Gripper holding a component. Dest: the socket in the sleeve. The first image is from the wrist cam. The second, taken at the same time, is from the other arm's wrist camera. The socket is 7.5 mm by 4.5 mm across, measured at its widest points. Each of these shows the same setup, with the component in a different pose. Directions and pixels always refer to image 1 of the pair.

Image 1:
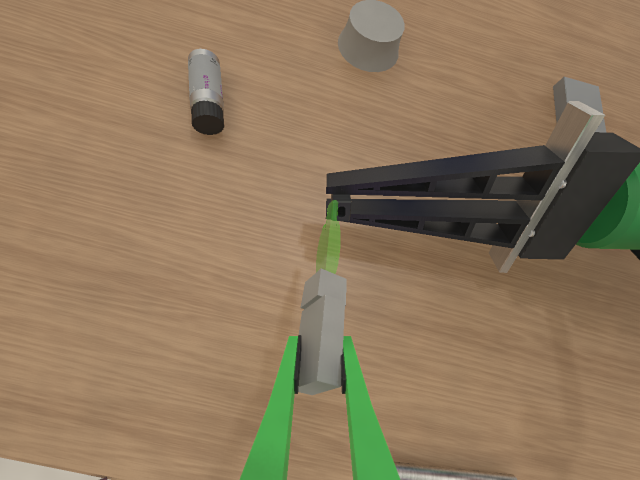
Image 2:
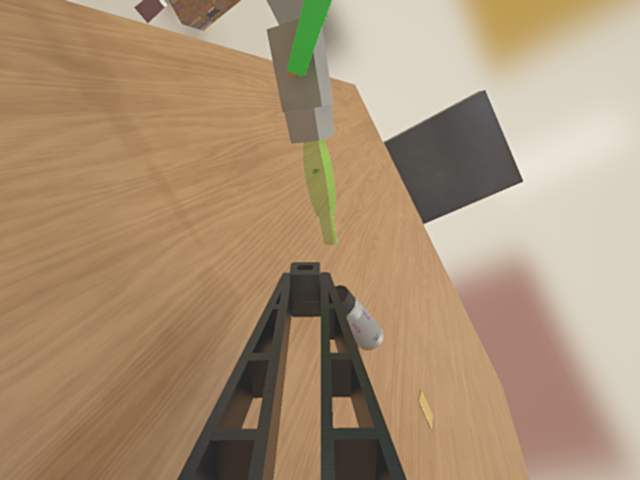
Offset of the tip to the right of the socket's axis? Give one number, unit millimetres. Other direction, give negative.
-4.2
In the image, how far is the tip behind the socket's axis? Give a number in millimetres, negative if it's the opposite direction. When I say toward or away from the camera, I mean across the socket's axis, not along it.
-12.0
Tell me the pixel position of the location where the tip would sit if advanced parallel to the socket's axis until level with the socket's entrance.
(332, 194)

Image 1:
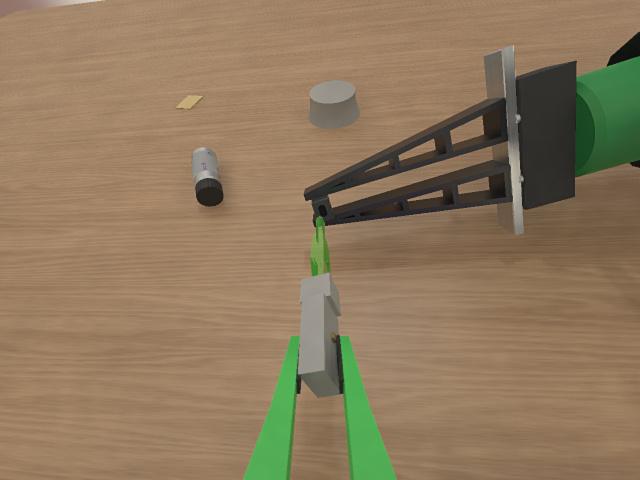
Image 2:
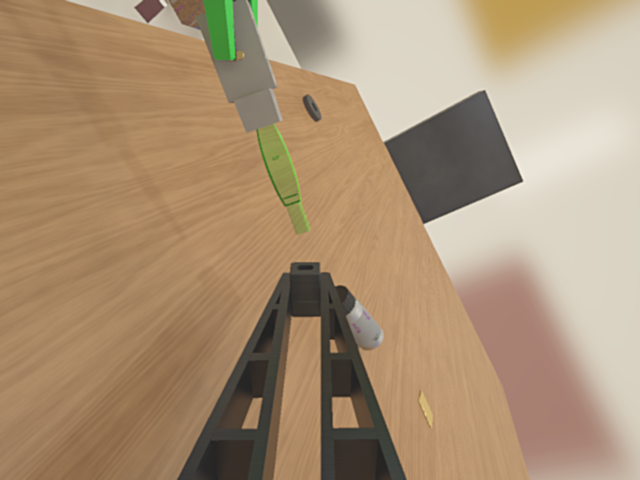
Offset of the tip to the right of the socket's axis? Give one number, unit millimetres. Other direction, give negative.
-1.7
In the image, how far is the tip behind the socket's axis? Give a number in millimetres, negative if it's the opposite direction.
0.7
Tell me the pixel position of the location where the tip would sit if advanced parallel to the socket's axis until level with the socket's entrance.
(319, 212)
